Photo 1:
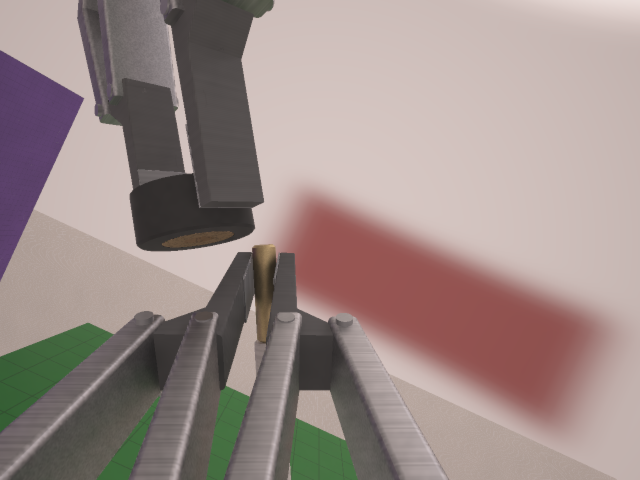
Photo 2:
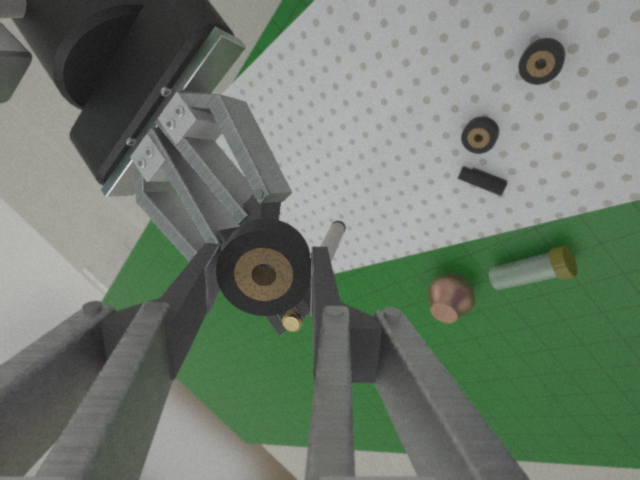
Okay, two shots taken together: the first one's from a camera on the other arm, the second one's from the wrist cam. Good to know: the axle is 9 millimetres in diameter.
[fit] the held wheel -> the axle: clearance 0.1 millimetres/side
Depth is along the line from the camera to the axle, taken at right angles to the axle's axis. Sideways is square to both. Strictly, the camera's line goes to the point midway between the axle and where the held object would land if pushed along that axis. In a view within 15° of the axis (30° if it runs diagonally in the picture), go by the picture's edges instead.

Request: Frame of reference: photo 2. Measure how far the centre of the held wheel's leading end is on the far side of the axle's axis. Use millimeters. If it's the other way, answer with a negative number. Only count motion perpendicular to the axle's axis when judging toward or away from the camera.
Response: -23.6

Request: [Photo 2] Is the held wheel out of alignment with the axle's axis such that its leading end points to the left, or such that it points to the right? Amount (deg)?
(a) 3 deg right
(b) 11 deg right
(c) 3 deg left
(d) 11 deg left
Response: d

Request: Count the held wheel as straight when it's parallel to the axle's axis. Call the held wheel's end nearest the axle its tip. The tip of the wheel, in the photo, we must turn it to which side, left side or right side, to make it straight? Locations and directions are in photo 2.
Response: right
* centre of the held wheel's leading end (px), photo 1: (199, 239)
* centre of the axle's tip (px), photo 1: (263, 244)
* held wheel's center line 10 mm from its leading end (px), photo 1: (193, 208)
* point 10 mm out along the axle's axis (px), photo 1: (262, 218)
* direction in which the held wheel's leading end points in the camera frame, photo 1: [0.20, 0.97, -0.12]
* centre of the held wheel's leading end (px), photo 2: (267, 258)
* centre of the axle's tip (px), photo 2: (291, 323)
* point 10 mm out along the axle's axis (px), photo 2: (284, 336)
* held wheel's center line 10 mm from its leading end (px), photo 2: (265, 269)
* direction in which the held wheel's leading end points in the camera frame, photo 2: [-0.03, -0.35, 0.94]
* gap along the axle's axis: 3.8 mm
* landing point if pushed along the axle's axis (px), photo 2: (270, 255)
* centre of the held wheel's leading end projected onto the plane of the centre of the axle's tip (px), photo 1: (199, 252)

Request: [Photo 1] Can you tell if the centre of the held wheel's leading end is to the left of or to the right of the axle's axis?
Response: left

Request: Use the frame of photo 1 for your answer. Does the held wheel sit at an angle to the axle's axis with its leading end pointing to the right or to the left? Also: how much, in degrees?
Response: 7 deg right

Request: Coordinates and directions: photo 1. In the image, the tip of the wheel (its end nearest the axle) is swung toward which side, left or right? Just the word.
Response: right
